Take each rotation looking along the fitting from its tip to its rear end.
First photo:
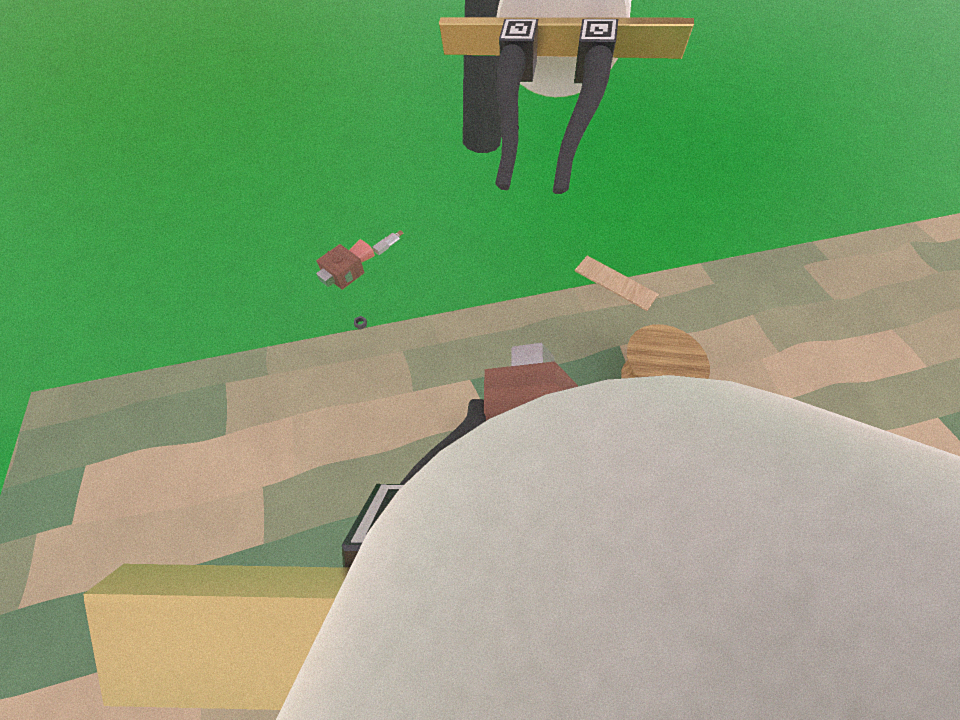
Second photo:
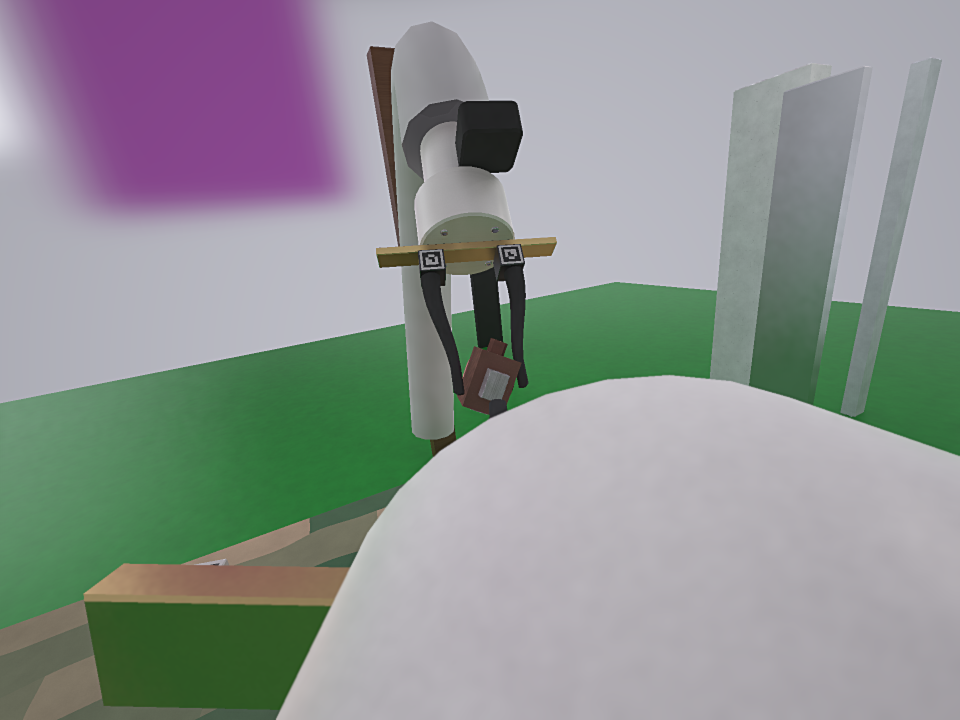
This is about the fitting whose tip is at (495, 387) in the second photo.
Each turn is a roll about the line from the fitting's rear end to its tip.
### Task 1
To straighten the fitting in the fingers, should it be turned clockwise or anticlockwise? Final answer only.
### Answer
anticlockwise
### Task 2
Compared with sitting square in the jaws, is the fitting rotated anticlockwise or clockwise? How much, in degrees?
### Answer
25 deg clockwise
